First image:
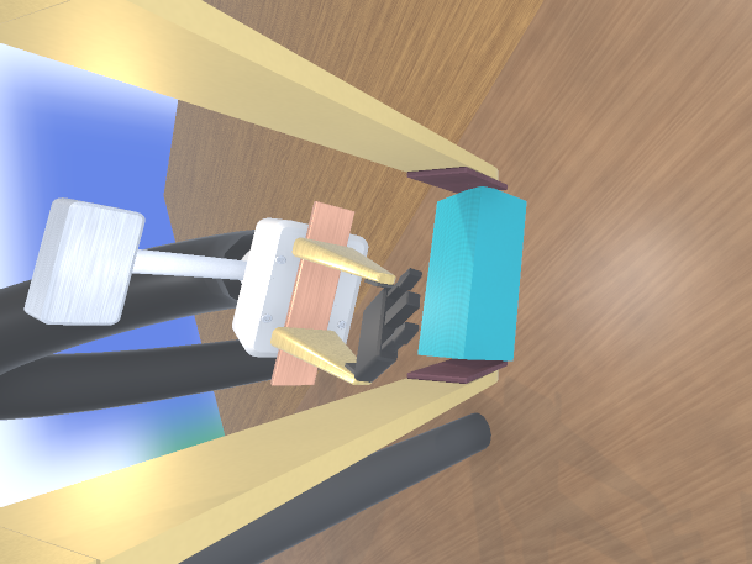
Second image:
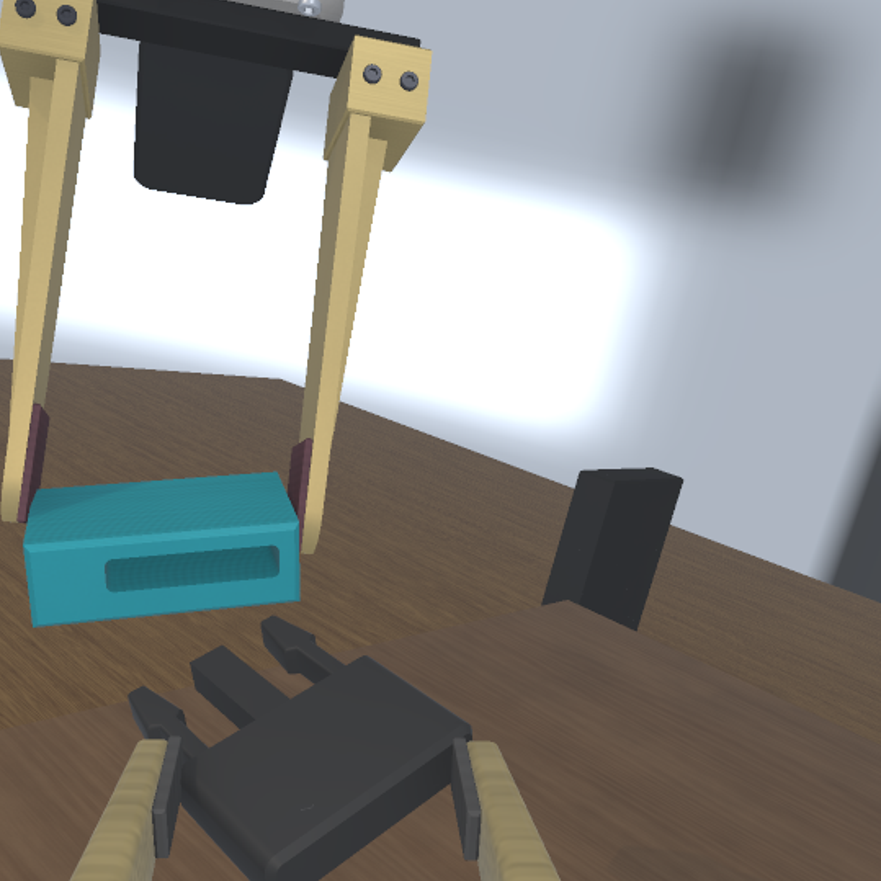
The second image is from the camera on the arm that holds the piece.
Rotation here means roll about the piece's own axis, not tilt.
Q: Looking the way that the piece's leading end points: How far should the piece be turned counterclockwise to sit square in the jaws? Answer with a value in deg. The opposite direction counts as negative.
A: -8.5
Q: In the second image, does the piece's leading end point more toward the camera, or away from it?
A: away
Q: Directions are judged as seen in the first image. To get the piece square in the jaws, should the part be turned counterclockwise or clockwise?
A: counterclockwise
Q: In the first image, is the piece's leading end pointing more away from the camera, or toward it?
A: toward
